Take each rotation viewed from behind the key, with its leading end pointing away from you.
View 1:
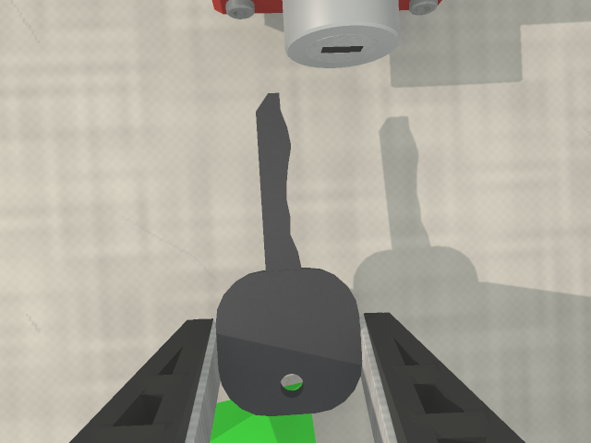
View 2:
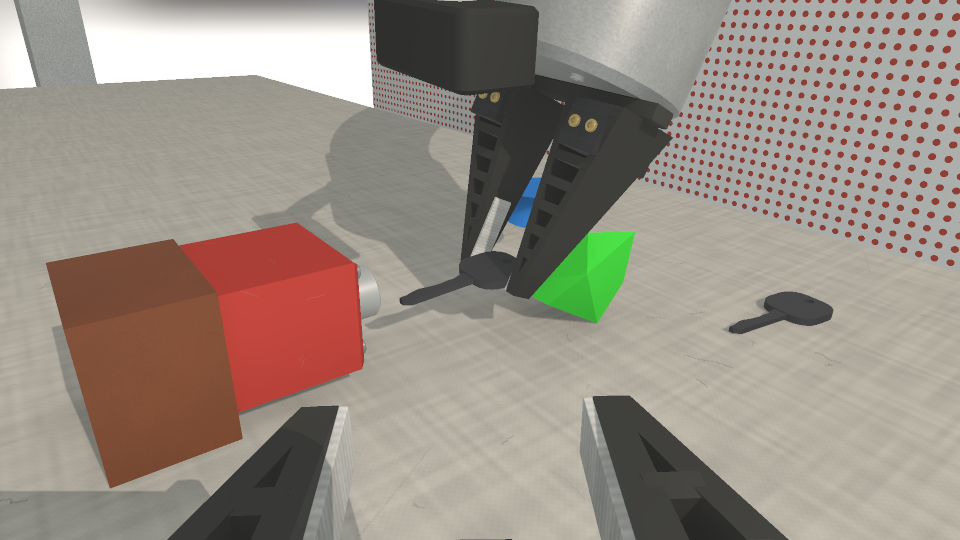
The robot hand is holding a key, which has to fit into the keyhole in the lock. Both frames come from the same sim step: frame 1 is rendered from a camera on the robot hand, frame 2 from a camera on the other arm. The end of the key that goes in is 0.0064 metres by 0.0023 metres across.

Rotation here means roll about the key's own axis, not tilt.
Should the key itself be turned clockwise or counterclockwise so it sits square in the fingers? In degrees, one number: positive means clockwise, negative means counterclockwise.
0
